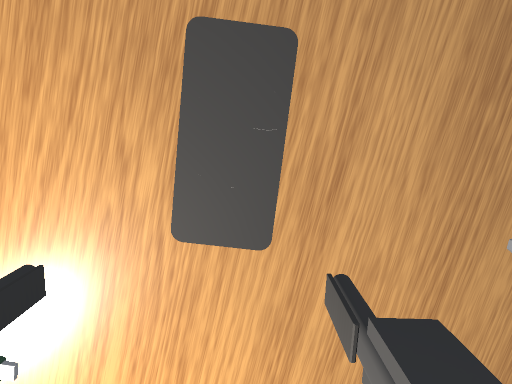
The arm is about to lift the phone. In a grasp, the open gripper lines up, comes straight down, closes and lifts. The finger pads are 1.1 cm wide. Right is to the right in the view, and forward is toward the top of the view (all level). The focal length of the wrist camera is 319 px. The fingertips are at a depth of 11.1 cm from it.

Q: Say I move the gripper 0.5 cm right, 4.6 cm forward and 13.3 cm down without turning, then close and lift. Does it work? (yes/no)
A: yes

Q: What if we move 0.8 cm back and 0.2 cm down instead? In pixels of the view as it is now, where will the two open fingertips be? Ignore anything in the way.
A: (52, 298) and (323, 305)

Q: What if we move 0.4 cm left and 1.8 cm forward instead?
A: (26, 230) and (314, 239)

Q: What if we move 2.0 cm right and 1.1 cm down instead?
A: (118, 267) and (372, 274)

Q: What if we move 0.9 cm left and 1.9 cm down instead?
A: (53, 258) and (292, 266)
